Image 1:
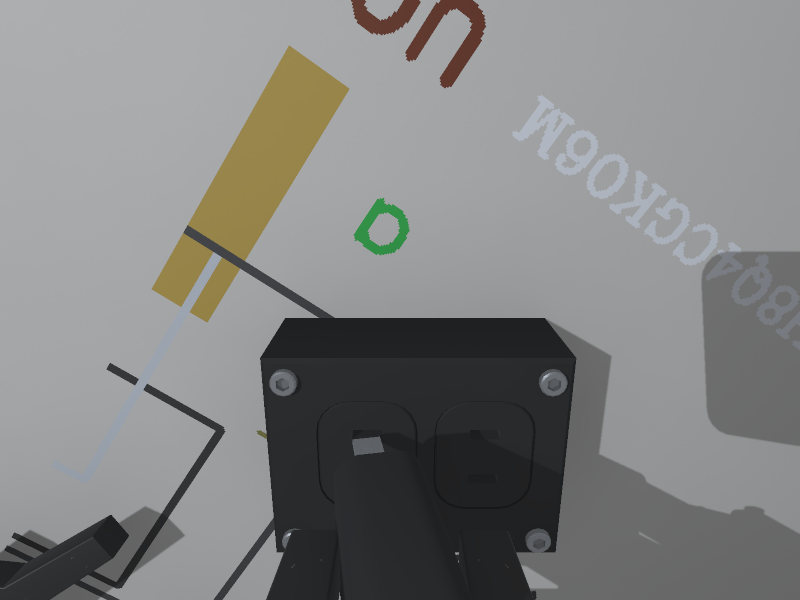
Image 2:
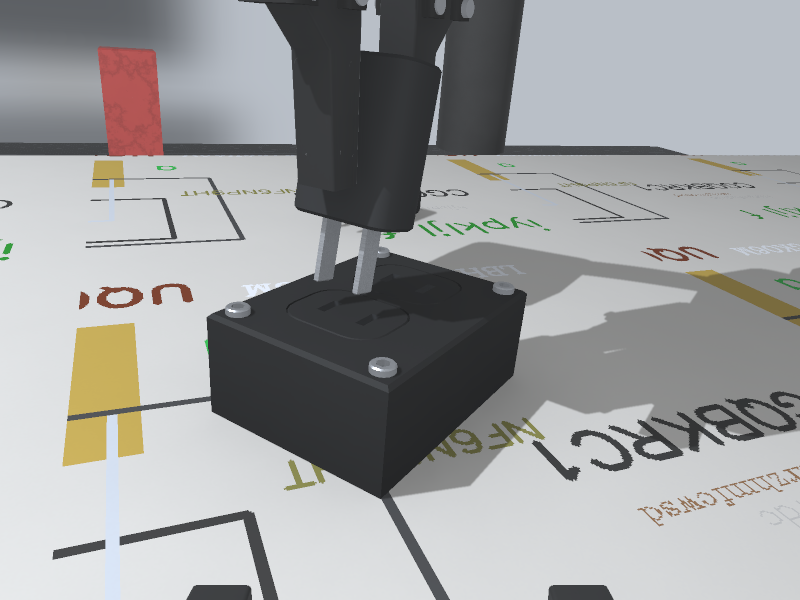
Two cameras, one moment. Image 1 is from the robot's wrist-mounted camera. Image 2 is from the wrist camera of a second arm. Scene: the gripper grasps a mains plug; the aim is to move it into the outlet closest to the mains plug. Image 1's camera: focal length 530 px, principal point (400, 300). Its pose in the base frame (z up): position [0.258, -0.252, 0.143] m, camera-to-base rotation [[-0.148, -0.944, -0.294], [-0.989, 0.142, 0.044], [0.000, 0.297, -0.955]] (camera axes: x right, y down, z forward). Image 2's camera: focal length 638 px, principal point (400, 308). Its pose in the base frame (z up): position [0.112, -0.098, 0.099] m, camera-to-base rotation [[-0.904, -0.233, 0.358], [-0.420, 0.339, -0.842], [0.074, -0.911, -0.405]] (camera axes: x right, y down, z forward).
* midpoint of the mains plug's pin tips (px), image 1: (366, 463)
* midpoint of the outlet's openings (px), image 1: (367, 457)
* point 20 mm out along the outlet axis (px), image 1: (361, 512)
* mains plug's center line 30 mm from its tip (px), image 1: (388, 560)
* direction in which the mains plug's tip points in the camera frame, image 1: [-0.19, -0.29, 0.94]
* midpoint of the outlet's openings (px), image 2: (348, 312)
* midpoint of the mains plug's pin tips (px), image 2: (342, 286)
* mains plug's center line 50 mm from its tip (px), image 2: (373, 88)
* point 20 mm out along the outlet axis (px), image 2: (351, 240)
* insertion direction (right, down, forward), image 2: [-0.07, 0.91, 0.40]
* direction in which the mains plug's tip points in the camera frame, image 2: [-0.18, 0.95, 0.25]
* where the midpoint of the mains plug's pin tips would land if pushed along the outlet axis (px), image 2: (341, 309)
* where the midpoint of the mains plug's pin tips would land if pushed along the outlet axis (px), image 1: (368, 448)

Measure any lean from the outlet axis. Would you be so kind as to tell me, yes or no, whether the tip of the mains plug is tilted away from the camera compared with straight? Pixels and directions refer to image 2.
No

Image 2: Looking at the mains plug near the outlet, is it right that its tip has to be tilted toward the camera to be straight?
No

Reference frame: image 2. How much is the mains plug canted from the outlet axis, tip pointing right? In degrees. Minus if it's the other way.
-6.5

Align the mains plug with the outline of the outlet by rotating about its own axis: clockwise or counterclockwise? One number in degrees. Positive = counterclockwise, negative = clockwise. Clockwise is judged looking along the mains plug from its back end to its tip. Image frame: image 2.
0.0

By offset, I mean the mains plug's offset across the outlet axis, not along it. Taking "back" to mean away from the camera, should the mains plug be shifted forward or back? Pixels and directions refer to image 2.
forward
